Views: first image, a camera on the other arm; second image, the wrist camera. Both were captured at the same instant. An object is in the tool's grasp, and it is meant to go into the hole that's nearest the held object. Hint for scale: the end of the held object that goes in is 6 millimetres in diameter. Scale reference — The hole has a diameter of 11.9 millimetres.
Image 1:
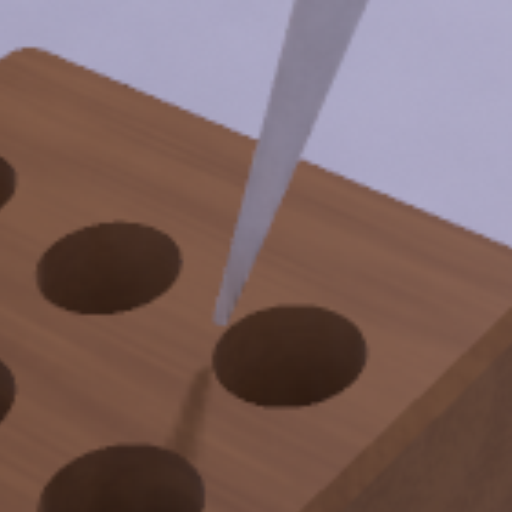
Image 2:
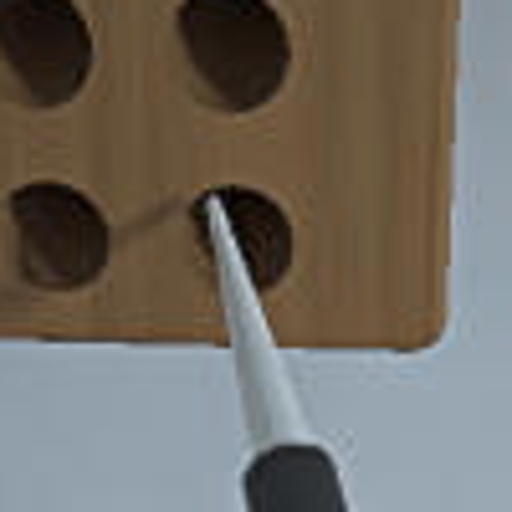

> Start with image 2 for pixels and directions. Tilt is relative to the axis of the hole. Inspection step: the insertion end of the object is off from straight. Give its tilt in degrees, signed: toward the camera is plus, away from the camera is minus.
9°

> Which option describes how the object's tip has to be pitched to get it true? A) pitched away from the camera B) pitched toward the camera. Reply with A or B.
A

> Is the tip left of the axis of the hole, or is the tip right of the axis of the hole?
left

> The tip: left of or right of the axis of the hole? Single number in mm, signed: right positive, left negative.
-3.2

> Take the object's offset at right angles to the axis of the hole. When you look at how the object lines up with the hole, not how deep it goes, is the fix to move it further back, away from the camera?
Yes

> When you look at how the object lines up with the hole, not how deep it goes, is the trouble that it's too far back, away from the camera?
No

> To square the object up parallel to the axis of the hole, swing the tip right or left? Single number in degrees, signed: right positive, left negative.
18

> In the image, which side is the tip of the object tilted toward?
Left
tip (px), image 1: [220, 320]
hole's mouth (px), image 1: [289, 354]
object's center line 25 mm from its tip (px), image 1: [314, 46]
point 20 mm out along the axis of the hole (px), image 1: [270, 142]
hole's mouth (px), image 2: [236, 242]
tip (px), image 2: [213, 202]
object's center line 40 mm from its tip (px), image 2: [292, 491]
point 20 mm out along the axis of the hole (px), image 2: [216, 337]
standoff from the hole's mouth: 2.3 mm
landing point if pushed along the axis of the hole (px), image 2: [215, 192]
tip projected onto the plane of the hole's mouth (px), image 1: [222, 343]

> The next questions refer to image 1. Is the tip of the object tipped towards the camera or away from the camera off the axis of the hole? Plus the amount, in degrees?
towards, 2°

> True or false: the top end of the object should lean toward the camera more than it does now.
True
